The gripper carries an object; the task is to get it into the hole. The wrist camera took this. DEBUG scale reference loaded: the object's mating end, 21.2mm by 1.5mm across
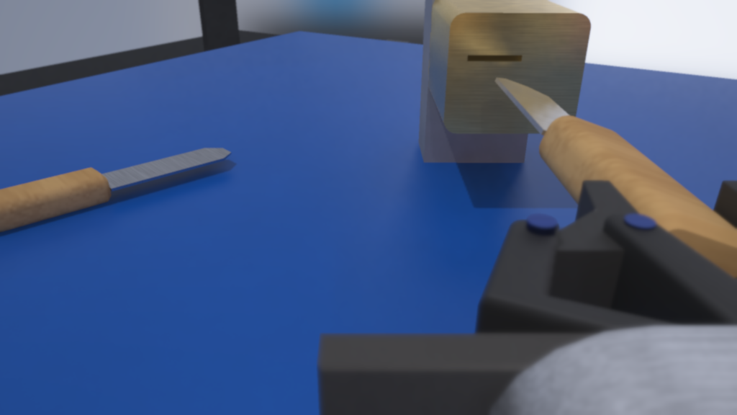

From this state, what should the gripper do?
Roll the object 19° anticlockwise, as seen from its tail end. Move the object 4.2 mm to the left and 5.0 mm toward the top of the picture. Then guide it straight in.

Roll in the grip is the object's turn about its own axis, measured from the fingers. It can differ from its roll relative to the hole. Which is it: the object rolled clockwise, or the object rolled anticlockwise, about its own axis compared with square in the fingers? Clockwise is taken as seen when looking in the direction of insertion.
Clockwise

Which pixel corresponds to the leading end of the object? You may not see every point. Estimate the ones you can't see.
(516, 83)

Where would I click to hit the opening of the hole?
(494, 58)

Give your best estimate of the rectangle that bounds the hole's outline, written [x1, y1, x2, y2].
[467, 54, 522, 61]

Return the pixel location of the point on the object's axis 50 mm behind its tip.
(557, 124)

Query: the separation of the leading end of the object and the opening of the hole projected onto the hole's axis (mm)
22.5 mm

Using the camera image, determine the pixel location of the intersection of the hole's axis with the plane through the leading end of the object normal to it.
(507, 70)
